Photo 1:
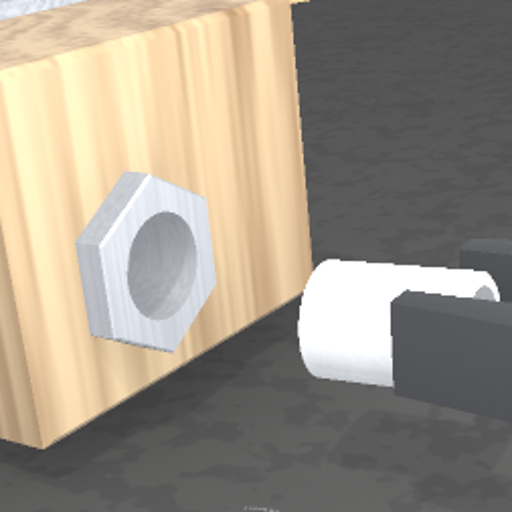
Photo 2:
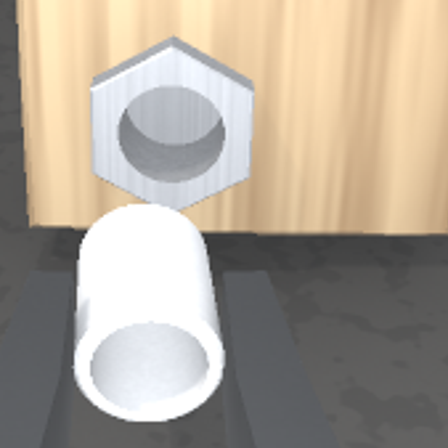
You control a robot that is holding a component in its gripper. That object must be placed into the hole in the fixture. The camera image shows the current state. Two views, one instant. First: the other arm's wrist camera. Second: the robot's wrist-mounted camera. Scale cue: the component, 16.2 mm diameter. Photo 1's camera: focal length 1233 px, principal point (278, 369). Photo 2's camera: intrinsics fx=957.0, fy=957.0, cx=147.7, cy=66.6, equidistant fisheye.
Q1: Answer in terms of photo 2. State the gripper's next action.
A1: Tilt the component's tail end 5° to the left, pivoting on its leading end. Move the component 2.1 mm to the right and 3.4 mm nearer to the camera. Then push it straight in.
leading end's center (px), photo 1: (326, 319)
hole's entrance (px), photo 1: (163, 266)
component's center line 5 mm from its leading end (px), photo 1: (359, 322)
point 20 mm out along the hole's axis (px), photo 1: (271, 282)
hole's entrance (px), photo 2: (171, 135)
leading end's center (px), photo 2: (142, 260)
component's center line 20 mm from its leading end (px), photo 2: (148, 356)
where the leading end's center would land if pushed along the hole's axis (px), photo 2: (155, 153)
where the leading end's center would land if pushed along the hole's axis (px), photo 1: (156, 291)
